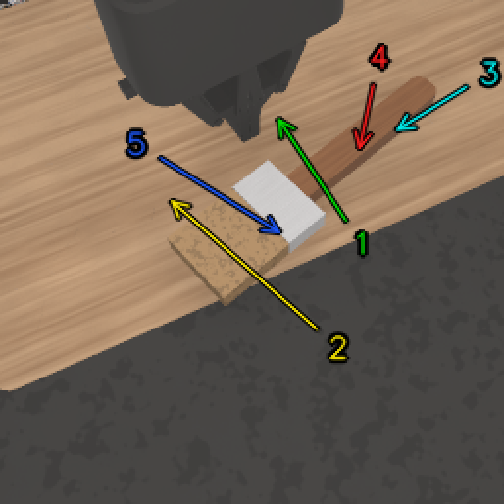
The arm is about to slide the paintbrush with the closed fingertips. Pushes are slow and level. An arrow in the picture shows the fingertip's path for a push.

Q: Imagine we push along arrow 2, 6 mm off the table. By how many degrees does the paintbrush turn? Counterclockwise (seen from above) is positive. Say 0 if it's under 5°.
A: -39
